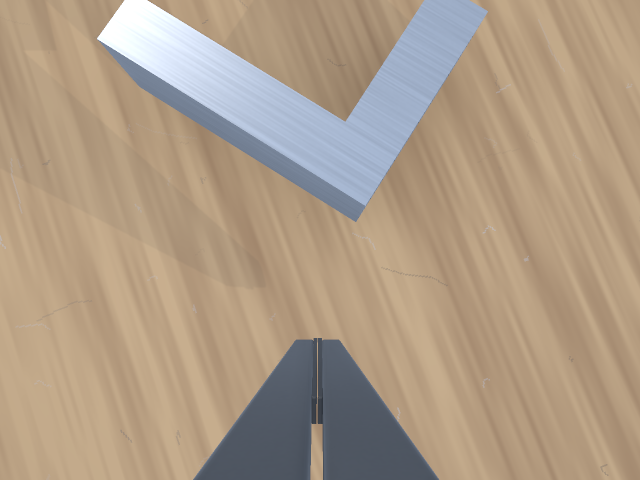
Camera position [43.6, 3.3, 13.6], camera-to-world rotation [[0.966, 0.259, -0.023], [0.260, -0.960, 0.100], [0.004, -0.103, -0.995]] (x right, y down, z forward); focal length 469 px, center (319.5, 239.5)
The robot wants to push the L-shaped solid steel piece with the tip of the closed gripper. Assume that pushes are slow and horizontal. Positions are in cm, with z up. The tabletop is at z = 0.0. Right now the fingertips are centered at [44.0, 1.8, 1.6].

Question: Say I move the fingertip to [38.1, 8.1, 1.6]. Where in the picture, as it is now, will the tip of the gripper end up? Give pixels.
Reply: [165, 62]

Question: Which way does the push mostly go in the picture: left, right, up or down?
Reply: up

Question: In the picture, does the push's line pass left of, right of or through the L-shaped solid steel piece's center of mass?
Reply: Left of it

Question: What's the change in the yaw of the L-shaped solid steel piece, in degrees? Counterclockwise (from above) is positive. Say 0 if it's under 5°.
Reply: -12
